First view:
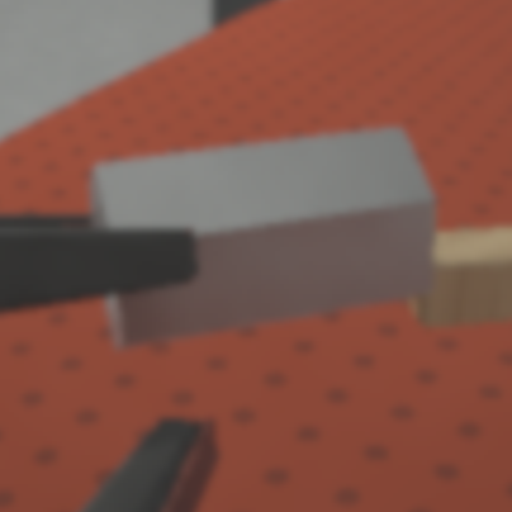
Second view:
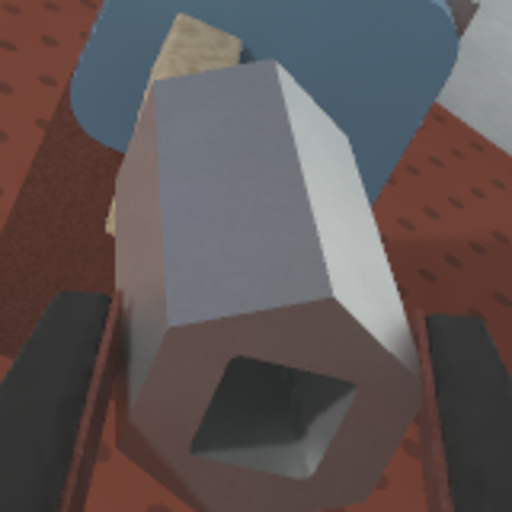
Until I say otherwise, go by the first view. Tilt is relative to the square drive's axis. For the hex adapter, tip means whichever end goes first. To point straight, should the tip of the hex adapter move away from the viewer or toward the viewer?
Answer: toward
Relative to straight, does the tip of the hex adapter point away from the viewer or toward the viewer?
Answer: away
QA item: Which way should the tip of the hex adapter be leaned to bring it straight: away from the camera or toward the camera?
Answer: The tip should be leaned 8° toward the camera.
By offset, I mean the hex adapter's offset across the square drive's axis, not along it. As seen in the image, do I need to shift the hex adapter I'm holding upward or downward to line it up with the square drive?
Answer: downward
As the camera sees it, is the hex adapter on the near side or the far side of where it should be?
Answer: the near side
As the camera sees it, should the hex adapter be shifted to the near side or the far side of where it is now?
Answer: the far side
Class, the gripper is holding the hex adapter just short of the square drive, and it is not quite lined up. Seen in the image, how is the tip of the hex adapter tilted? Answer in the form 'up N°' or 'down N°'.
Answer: up 5°
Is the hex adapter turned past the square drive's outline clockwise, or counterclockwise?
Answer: counterclockwise
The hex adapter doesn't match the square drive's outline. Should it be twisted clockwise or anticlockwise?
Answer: clockwise
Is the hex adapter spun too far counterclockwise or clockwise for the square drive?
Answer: Counterclockwise
